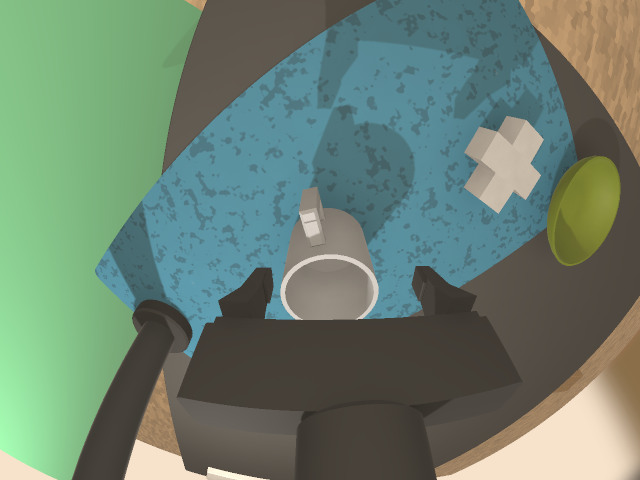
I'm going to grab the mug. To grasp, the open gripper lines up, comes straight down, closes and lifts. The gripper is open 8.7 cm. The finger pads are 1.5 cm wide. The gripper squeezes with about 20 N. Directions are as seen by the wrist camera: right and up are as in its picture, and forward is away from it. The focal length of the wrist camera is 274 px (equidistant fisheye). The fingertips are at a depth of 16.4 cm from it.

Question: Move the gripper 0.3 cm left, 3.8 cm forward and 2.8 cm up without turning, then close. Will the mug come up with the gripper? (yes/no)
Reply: yes

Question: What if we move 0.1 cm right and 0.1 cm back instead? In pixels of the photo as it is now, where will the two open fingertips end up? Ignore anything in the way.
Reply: (274, 277) and (415, 275)

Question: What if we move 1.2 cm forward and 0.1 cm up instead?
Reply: (275, 273) and (407, 272)

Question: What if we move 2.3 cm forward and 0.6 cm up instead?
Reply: (278, 263) and (402, 262)

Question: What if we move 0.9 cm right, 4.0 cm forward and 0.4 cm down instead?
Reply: (293, 275) and (406, 274)
